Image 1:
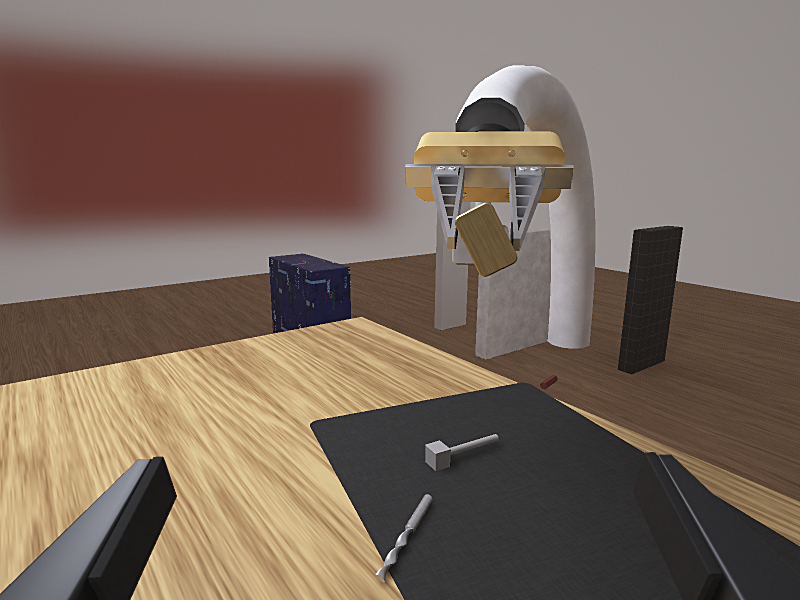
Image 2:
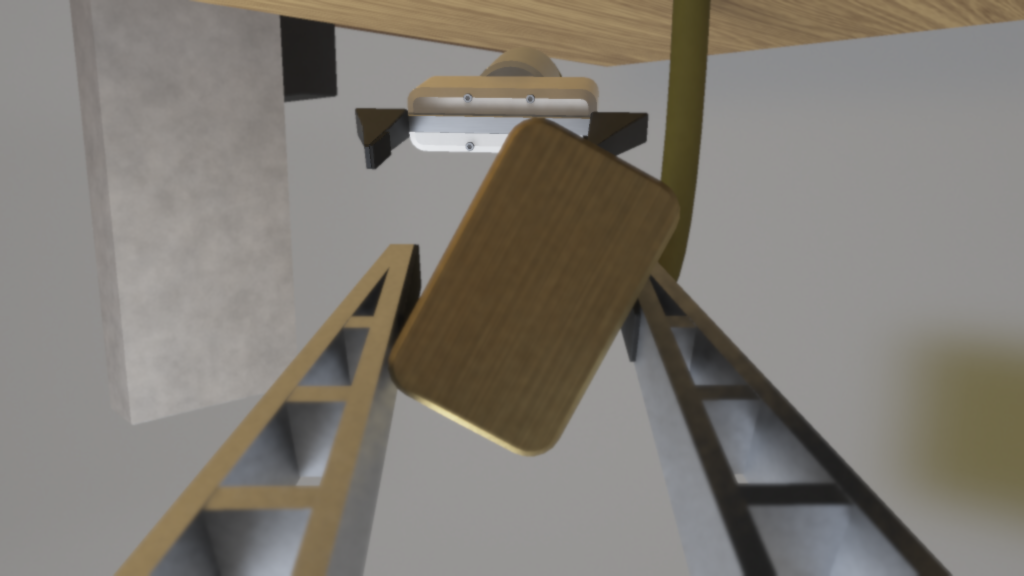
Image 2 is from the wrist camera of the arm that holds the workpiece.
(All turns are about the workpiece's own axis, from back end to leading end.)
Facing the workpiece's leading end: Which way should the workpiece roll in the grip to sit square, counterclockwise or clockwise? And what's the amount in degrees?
29 degrees clockwise
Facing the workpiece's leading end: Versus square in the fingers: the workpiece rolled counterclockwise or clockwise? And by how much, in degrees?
29 degrees counterclockwise
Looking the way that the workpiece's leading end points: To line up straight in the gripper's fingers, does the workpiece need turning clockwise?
No
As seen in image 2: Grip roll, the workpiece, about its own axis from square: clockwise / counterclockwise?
Clockwise
